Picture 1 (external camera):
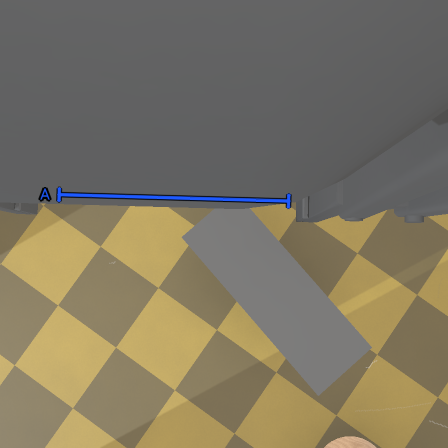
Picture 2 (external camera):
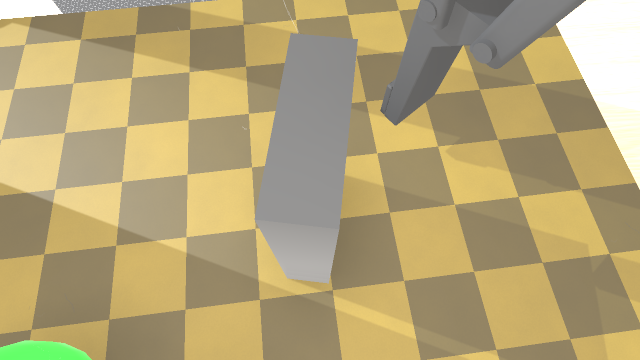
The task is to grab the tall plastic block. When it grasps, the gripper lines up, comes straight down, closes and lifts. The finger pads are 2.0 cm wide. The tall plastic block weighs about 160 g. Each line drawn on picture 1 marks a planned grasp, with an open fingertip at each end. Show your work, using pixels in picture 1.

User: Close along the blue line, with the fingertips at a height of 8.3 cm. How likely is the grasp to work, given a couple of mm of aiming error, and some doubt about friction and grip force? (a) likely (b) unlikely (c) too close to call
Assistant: Open fingertips: [59, 194] and [288, 201]
Way in: clear.
The fingers overlap it by 3.1 cm from their tips.
They only catch its edge, so the first finger pushes it aside.
Answer: b
